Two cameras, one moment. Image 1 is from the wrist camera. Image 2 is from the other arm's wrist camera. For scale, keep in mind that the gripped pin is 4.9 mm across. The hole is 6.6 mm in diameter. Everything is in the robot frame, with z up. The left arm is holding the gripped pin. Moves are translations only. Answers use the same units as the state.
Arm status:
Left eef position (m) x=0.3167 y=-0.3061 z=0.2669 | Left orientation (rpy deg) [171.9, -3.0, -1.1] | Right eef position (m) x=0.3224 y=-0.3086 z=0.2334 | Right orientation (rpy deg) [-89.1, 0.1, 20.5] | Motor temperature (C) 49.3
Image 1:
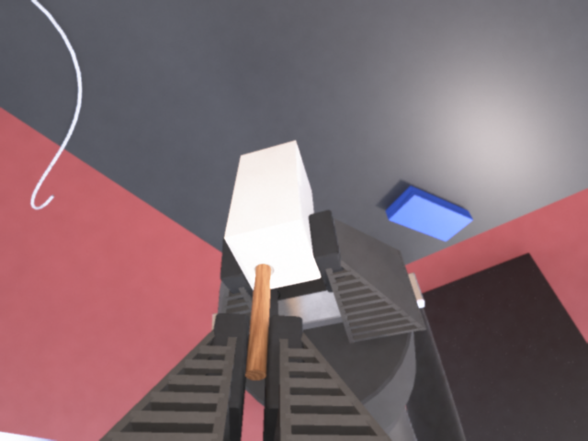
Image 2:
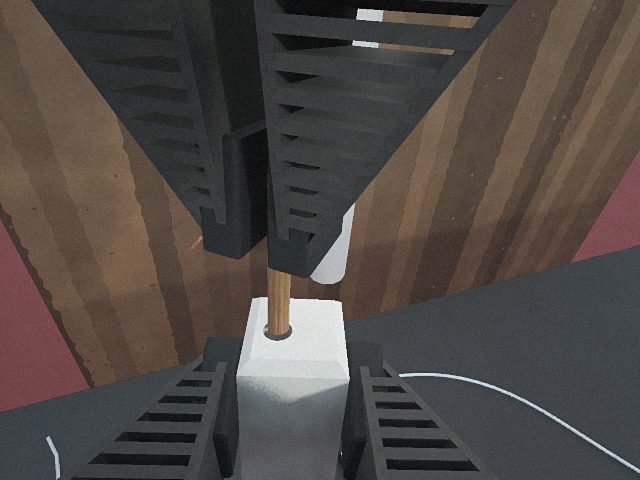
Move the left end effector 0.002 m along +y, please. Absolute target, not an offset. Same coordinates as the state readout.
x=0.3167 y=-0.3041 z=0.2669
